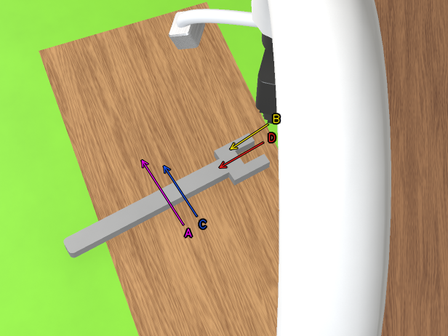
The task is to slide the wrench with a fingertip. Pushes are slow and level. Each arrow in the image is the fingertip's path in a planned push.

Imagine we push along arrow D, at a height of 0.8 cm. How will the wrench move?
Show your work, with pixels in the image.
The push goes from [263, 142] to [219, 167].
In the image, it goes mostly left.
The center of mass is at [175, 193].
The push's line passes through the center of mass.
Pushing left, through the center of mass, slides it with almost no turn.
Answer: It slides along with almost no turn.
